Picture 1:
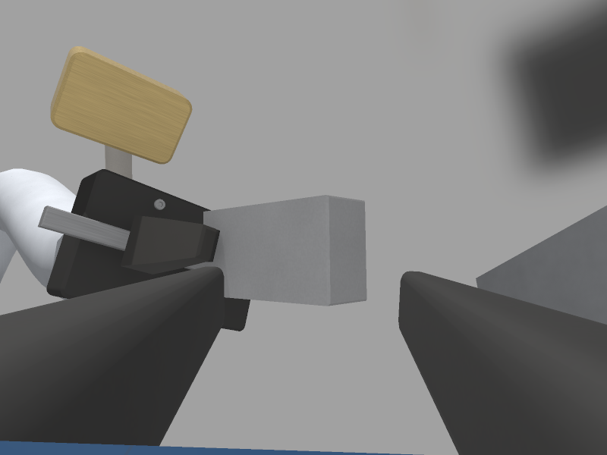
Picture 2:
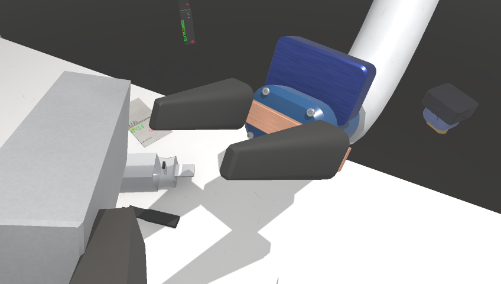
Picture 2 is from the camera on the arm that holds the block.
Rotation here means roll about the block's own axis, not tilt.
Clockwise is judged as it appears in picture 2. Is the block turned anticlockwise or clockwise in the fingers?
Clockwise
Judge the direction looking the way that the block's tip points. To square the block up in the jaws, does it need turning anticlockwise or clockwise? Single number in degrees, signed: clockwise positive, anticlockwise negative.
-16
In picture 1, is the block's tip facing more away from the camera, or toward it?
Toward
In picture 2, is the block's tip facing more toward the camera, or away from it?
Away
